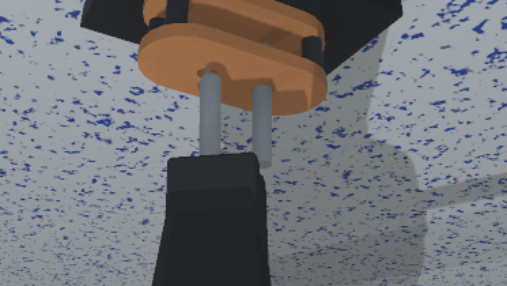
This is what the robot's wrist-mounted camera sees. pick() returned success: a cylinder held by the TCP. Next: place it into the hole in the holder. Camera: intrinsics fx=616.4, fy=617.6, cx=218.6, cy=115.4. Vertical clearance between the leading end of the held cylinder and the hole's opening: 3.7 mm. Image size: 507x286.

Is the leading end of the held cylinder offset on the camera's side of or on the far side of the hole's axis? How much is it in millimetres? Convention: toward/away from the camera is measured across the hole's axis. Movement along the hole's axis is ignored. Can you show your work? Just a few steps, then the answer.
Leading end at [210, 73], hole at [207, 73]
Gap along the axis ≈ 3.7 mm
Pushed straight in, it lands at [211, 59]
Its miss has a component of 14.9 px towards the camera
Scale that way ≈ 2.44 px/mm
Offset = 14.9 / 2.44 = 6.1 mm
Answer: camera's side, 6.1 mm
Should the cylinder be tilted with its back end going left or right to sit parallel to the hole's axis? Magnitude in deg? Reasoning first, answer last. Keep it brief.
Leading end at [210, 73]
10 mm back along its center line: [210, 115]
If it were straight, that would be at [208, 114]
The difference has a component of 1.9 px right
At about 4.8 px/mm, that's 1.9 / 4.8 = 0.4 mm
Its back end leans asin(0.4 / 10) = 2° that way, so its leading end points left
Answer: left, 2°
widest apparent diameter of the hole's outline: 21 px
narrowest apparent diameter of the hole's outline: 11 px
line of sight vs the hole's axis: 58°
